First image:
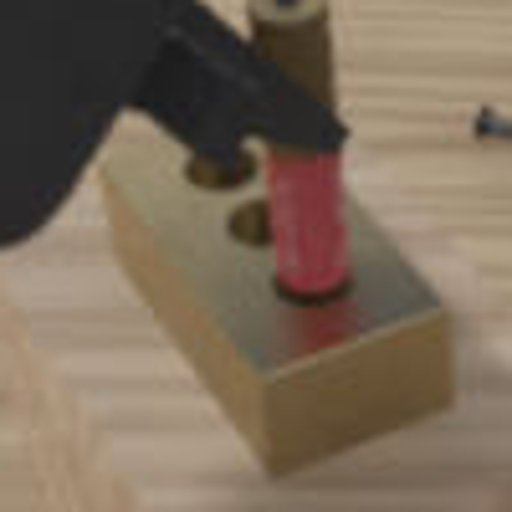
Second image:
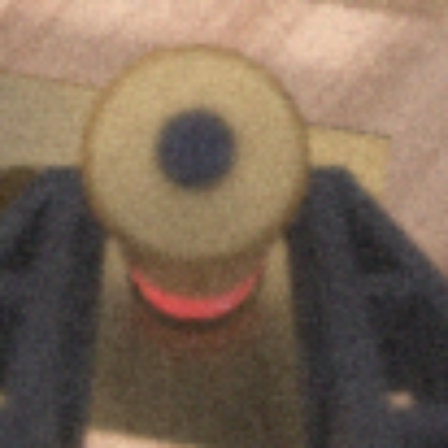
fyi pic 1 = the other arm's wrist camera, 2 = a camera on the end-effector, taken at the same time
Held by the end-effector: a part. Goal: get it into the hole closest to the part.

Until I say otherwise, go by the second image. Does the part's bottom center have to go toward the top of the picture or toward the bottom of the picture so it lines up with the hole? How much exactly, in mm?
Down, 0.6 mm
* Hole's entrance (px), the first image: (312, 280)
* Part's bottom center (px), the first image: (315, 270)
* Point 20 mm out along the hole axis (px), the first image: (300, 166)
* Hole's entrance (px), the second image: (195, 264)
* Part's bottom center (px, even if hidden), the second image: (195, 256)
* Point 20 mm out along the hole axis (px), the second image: (195, 235)
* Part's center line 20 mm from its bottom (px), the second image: (195, 223)
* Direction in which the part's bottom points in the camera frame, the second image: [0.00, 0.26, 0.96]
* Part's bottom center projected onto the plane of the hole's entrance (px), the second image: (195, 257)
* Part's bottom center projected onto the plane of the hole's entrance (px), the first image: (316, 278)
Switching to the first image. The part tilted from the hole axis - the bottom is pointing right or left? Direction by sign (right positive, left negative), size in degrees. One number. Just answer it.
0
